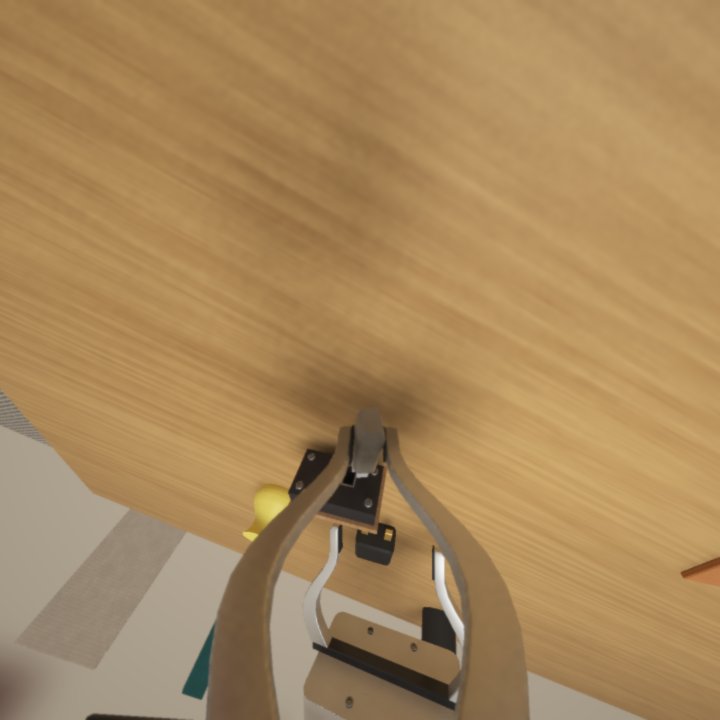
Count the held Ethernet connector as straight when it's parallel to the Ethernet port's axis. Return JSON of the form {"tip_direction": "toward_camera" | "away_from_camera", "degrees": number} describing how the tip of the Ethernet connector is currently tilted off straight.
{"tip_direction": "away_from_camera", "degrees": 8}
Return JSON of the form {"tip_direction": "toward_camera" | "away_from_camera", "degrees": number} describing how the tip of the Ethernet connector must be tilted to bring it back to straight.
{"tip_direction": "toward_camera", "degrees": 8}
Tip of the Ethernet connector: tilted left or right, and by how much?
Left by 4°
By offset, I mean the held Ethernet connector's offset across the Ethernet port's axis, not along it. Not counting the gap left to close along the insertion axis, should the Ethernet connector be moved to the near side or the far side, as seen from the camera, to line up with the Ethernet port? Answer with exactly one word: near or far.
far
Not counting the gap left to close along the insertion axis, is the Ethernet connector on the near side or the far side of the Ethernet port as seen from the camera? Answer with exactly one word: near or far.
near
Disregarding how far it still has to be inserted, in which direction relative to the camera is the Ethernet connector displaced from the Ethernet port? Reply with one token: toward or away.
toward
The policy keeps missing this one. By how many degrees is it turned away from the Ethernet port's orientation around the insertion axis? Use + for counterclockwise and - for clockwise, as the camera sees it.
19°
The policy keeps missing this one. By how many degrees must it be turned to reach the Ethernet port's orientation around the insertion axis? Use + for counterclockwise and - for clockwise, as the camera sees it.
-19°
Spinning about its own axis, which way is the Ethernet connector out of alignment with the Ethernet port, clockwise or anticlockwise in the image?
It's out anticlockwise.
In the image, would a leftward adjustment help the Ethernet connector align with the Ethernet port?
Yes
